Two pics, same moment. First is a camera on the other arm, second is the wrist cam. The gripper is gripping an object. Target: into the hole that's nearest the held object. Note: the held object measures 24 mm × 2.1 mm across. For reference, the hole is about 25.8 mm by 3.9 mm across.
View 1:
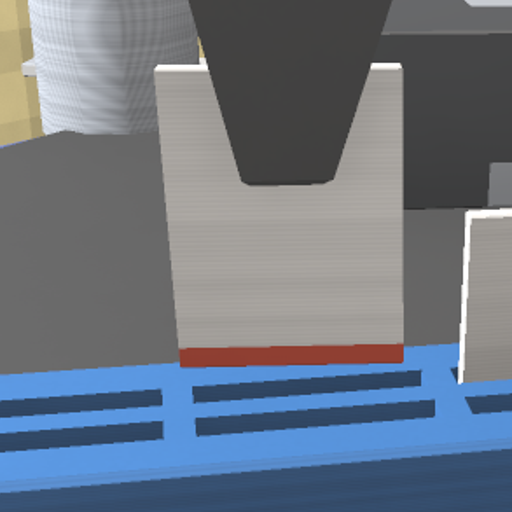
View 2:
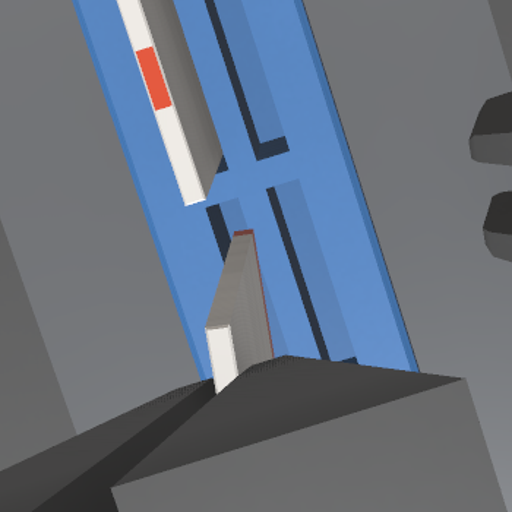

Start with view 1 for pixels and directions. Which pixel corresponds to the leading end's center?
x=292, y=362

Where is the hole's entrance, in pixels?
x=311, y=386

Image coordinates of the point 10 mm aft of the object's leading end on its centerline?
x=288, y=276

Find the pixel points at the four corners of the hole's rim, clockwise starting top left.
x=191, y=386, x=421, y=369, x=428, y=385, x=193, y=403

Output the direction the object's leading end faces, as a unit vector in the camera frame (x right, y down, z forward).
[0.00, 0.91, 0.42]

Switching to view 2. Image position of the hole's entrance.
x=256, y=309

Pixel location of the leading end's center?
x=261, y=334

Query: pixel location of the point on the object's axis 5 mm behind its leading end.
x=258, y=349

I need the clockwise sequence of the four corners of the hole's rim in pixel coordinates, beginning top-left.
x=205, y=207, x=237, y=197, x=307, y=409, x=275, y=418

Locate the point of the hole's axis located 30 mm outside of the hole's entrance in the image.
x=245, y=408

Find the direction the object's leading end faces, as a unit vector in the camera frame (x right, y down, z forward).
[0.05, -0.16, 0.99]

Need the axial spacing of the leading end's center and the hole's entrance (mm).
3

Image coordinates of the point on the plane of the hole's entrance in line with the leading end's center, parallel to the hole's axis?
x=262, y=325

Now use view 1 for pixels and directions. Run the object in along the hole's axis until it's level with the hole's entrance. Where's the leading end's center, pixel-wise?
x=293, y=387

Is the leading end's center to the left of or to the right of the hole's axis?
left

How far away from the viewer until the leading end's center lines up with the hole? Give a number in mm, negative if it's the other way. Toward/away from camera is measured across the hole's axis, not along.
0

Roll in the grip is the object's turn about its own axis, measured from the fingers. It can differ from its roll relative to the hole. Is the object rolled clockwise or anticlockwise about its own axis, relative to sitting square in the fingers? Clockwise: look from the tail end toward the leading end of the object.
clockwise

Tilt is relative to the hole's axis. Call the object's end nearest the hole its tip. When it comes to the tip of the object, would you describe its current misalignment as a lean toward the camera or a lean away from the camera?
Toward

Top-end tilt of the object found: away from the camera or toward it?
The top end is tilted 2° away from the camera.

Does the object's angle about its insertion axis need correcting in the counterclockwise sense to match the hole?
Yes.

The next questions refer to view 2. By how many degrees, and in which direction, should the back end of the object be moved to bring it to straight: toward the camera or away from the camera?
2°, toward the camera
